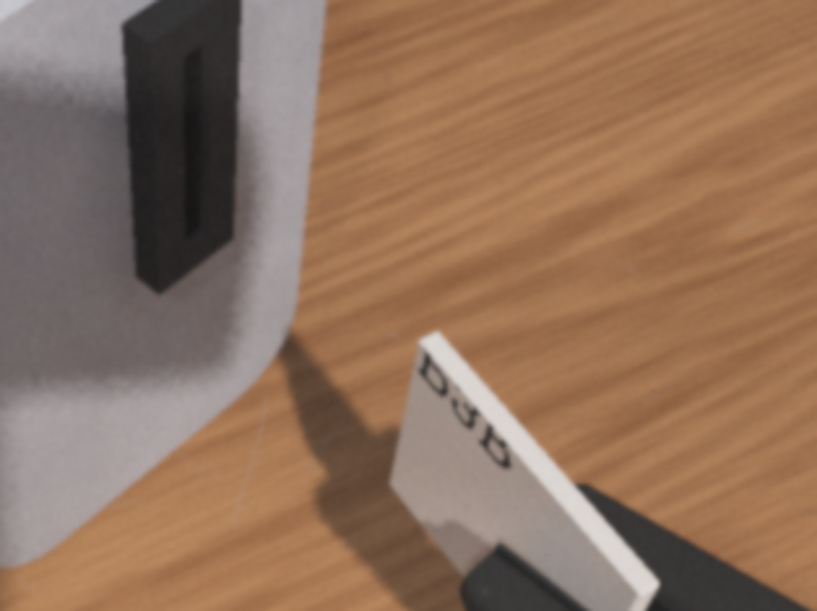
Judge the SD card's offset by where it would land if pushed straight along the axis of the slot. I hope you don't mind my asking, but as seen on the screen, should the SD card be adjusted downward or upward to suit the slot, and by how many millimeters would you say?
Upward, 8 mm

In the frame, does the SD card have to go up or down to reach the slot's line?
It has to go up in the frame.

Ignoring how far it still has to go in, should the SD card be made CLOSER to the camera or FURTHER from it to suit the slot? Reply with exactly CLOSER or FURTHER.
CLOSER

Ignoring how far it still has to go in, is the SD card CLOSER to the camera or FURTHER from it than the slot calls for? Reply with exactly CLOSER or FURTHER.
FURTHER

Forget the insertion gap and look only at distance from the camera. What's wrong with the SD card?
Too far from the camera.

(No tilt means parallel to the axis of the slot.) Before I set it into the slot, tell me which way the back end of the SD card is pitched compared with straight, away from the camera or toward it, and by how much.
Toward the camera by 9°

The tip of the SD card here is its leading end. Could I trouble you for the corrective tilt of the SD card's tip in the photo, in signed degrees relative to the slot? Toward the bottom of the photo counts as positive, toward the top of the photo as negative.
+11°
